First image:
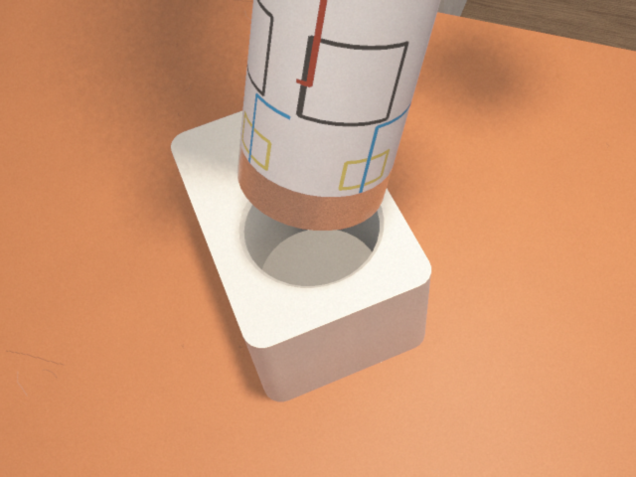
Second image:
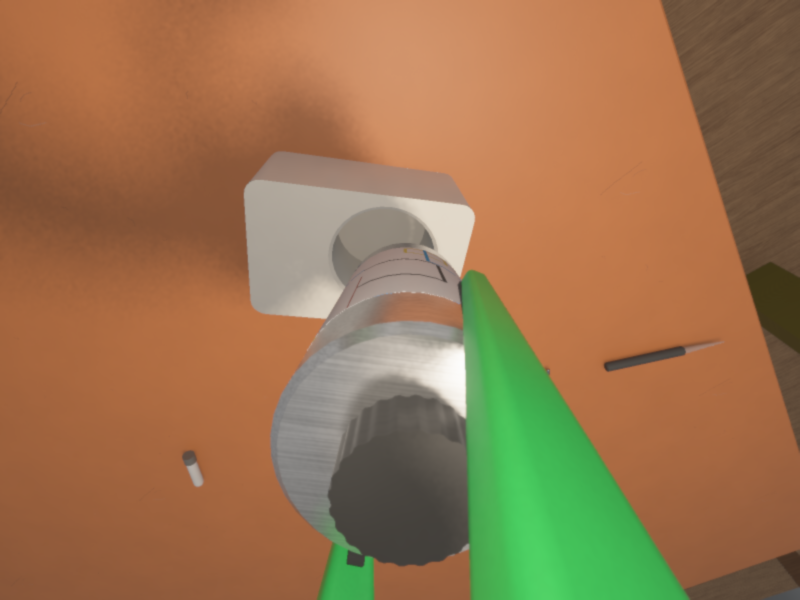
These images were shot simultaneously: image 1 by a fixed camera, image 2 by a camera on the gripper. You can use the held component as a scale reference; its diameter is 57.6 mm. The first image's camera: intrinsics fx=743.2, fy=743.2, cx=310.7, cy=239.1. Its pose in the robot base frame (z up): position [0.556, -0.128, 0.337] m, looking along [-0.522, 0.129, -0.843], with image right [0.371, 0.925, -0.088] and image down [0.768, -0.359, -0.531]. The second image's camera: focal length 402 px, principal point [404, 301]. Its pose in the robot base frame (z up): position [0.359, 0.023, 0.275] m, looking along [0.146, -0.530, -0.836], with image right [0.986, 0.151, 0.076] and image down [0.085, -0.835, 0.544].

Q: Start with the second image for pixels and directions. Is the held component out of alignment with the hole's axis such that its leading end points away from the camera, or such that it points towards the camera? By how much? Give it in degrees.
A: away, 18°
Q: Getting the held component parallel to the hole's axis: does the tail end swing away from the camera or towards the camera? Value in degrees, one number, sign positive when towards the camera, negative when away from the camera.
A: -18
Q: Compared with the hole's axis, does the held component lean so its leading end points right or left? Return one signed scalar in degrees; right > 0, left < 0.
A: +3
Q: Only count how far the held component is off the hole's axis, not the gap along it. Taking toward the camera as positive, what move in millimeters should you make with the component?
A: 1.9 mm
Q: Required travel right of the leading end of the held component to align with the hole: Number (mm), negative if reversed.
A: -9.1
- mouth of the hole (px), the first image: [311, 223]
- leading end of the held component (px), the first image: [310, 181]
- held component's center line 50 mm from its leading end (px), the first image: [331, 71]
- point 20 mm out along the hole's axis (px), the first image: [306, 197]
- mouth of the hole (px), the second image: [383, 259]
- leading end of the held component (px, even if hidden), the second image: [405, 299]
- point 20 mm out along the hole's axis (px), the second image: [385, 276]
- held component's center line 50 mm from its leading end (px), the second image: [405, 333]
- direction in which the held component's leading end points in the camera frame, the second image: [0.00, -0.26, 0.96]
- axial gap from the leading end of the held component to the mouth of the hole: 42.5 mm
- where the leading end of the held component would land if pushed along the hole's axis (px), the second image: [399, 260]
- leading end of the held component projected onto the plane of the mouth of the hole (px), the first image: [319, 239]
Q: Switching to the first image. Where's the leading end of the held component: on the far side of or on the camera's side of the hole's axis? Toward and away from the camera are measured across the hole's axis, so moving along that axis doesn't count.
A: camera's side
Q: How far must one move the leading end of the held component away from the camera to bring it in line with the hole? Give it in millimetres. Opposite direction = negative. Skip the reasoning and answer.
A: +8.9
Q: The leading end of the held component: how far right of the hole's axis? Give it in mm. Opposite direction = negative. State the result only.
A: +2.6
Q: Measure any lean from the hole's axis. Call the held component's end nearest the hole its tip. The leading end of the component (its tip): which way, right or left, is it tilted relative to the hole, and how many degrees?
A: Left, 15°
